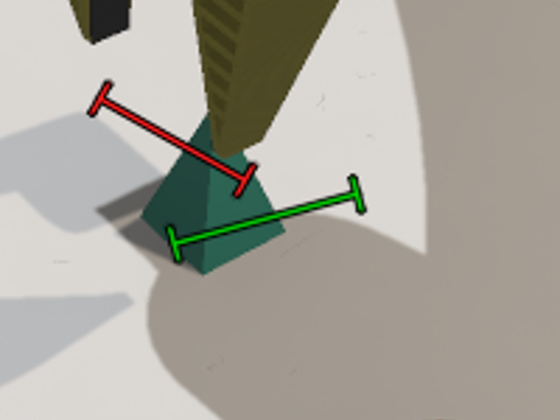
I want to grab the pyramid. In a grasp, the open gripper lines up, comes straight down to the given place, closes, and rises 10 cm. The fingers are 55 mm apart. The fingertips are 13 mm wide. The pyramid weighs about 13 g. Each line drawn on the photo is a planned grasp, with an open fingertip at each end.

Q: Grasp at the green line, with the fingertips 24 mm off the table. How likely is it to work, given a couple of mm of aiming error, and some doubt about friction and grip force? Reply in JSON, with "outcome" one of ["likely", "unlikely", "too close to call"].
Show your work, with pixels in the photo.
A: Open fingertips: (174, 243) and (356, 194)
Way in: clear.
Between the pads: nothing. They close 12 mm to the side of it.
Answer: {"outcome": "unlikely"}
